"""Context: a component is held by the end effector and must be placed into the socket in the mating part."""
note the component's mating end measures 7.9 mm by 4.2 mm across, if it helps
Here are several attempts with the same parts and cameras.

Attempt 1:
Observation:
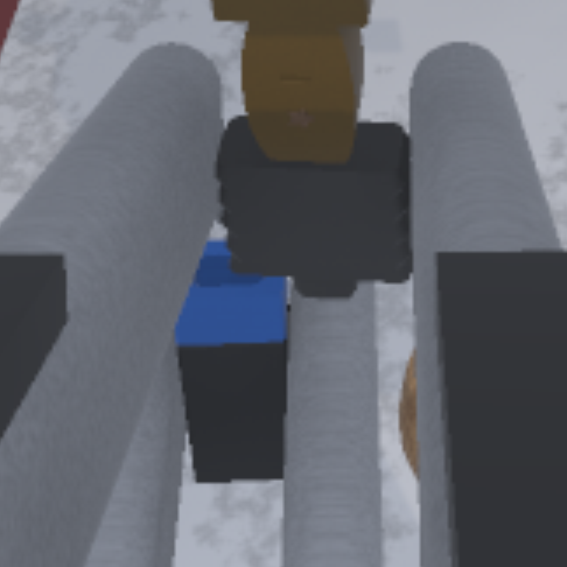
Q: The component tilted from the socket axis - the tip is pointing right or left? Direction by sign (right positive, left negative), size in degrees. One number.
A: 2

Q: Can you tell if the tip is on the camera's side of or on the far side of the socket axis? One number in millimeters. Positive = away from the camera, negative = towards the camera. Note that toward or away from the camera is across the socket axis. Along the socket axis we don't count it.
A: -6

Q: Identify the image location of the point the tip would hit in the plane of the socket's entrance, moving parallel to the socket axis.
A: (327, 289)

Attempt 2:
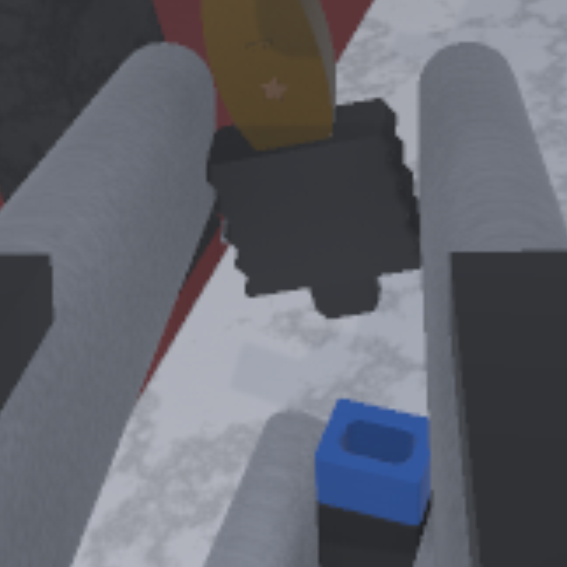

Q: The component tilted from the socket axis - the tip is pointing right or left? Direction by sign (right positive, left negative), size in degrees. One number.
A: 13

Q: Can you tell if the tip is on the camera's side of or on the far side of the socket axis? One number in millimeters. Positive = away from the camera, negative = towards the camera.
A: 2

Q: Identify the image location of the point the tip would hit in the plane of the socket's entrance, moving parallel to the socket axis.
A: (354, 430)
